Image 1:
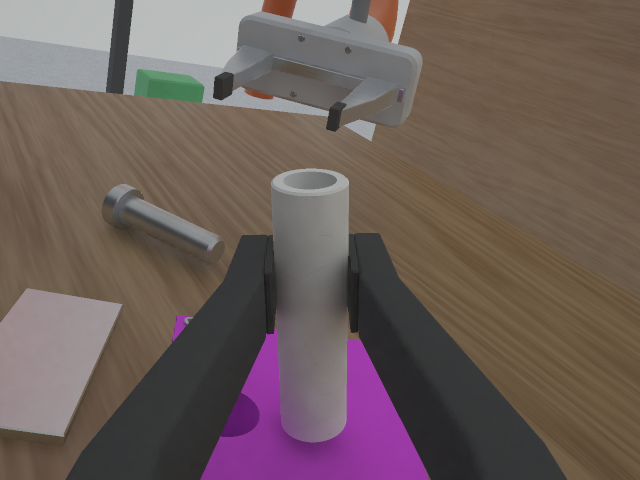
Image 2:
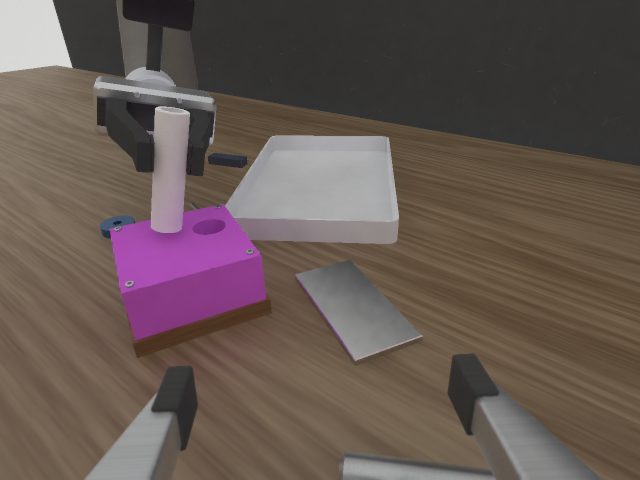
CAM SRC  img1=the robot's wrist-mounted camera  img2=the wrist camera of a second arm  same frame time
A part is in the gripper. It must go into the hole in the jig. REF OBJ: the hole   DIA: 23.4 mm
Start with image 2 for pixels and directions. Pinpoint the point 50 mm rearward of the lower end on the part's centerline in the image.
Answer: [170, 156]
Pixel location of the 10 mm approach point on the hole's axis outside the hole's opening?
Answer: [207, 214]
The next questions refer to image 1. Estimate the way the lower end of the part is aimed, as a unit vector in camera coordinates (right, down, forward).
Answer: [0.01, 0.91, 0.42]
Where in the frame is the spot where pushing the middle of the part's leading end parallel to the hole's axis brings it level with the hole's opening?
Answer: [310, 431]
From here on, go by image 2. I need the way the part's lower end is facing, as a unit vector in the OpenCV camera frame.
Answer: [-0.19, 0.90, 0.40]
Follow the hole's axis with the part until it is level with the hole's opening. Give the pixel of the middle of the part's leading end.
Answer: [168, 233]
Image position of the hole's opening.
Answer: [209, 226]
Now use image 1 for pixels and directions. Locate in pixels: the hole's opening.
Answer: [223, 411]
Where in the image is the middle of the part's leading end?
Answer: [313, 419]
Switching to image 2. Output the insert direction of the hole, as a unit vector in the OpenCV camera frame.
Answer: [0.02, 0.86, 0.51]
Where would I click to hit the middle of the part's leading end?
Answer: [166, 226]
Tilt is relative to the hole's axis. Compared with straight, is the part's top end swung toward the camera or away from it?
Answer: The top end is swung away from the camera.
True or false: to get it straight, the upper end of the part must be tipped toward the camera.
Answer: True
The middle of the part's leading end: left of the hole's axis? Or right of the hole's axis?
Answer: Left
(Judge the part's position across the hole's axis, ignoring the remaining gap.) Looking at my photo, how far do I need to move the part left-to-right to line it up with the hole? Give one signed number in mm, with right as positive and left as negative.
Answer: +28 mm
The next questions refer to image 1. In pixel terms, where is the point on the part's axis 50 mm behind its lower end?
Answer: [311, 278]
